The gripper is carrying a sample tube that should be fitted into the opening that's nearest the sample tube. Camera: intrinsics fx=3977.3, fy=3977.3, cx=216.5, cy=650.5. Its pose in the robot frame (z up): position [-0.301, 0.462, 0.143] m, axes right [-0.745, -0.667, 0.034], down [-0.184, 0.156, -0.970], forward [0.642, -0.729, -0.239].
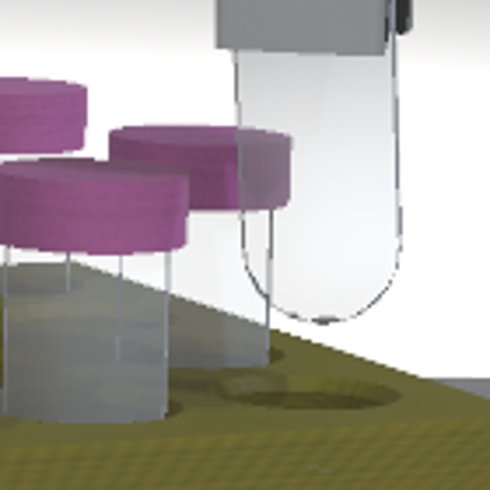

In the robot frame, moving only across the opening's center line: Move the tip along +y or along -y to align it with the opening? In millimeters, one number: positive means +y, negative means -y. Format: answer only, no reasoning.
1

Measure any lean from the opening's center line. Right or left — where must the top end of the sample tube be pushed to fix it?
It must be pushed to the right.

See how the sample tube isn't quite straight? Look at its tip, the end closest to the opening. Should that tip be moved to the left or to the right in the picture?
Left

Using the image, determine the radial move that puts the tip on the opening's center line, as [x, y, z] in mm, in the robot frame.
[2.6, 0.8, 0.0]

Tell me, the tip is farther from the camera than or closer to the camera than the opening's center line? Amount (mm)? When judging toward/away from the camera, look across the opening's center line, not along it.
Can't tell exactly from this view: somewhere between 7 mm closer and 6 mm farther. A closer look or another angle would help.

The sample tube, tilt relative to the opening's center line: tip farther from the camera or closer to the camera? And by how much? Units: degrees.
5° farther

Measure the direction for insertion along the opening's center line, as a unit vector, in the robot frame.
[0.00, 0.00, -1.00]
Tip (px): (325, 320)
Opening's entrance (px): (304, 392)
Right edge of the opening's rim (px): (387, 395)
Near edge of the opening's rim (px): (303, 407)
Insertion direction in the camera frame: [-0.03, 0.97, 0.24]
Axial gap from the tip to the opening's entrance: 10 mm
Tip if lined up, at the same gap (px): (307, 319)
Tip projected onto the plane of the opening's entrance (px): (322, 394)
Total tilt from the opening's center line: 7°
